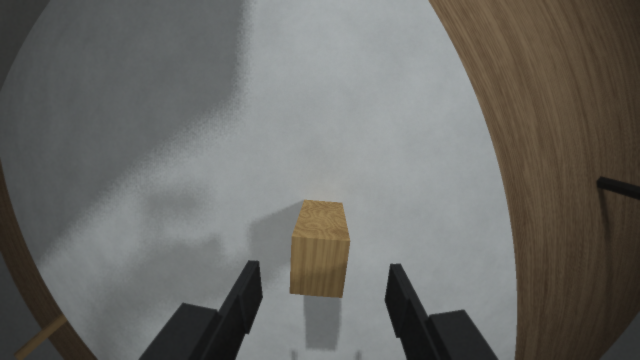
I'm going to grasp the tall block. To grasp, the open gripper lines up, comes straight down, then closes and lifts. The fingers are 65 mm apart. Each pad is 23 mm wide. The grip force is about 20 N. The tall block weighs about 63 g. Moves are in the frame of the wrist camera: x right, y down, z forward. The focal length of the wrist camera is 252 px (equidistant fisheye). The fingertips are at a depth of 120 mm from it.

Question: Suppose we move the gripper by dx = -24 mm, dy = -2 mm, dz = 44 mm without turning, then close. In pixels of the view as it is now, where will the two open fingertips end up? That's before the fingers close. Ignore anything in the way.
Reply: (242, 251) and (336, 255)

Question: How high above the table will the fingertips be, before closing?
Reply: 58 mm

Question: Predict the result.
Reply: A finger hits the tall block on the way in.

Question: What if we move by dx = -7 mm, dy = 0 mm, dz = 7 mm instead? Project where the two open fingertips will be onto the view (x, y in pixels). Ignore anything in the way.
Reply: (251, 274) and (371, 278)

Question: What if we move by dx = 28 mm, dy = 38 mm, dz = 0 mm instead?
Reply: (314, 339) and (425, 334)

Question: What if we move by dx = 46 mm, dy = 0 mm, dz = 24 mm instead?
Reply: (345, 265) and (444, 261)

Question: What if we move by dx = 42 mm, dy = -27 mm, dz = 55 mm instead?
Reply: (335, 215) and (422, 215)

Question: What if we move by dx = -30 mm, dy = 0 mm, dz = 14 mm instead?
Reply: (218, 267) and (328, 275)

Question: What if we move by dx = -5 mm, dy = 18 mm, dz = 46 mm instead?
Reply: (270, 277) and (362, 280)

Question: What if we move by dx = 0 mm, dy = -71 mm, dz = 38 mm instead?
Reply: (272, 150) and (374, 152)

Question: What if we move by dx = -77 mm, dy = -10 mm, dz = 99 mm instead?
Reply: (206, 224) and (271, 228)
